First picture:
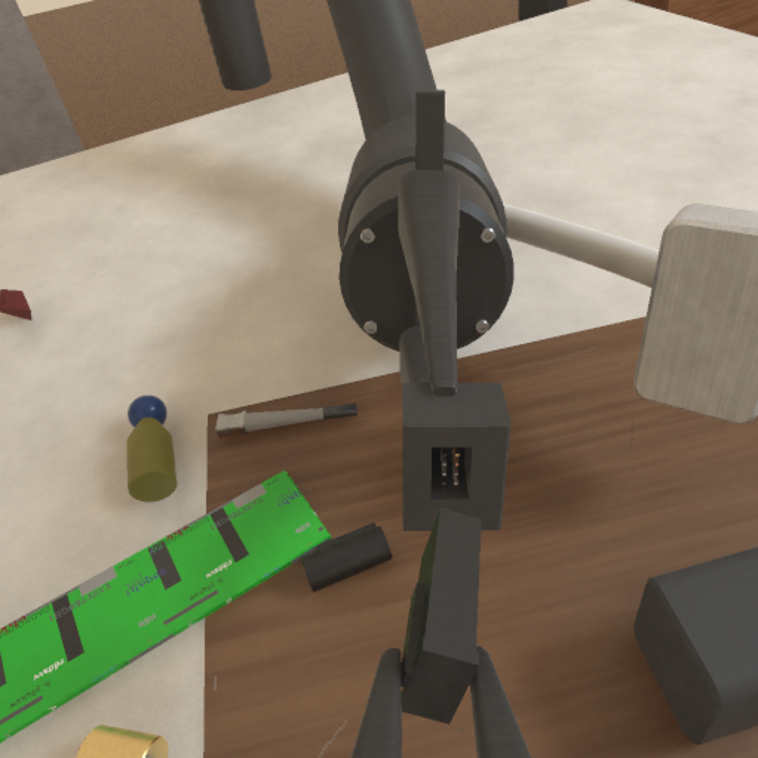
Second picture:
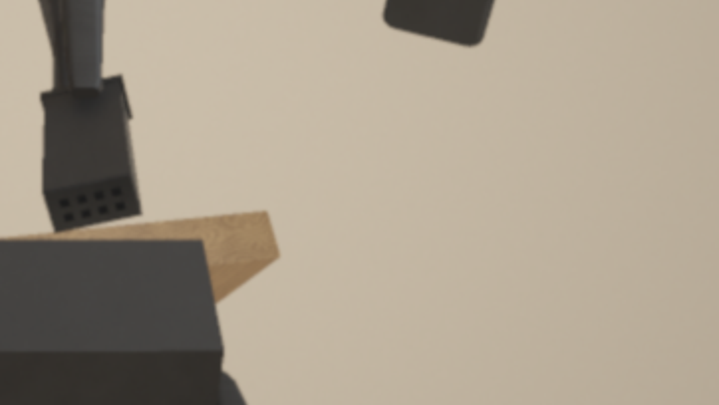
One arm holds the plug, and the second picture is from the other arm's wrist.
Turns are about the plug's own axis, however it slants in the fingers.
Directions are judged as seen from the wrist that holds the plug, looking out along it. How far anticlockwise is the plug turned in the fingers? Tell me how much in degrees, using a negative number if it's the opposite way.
-16
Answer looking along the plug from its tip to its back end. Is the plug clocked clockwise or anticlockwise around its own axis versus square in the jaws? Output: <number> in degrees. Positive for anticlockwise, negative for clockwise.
16
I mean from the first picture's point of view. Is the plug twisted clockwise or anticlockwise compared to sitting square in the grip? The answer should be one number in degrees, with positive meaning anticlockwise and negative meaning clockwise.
-16
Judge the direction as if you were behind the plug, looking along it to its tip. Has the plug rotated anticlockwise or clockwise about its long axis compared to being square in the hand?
Clockwise
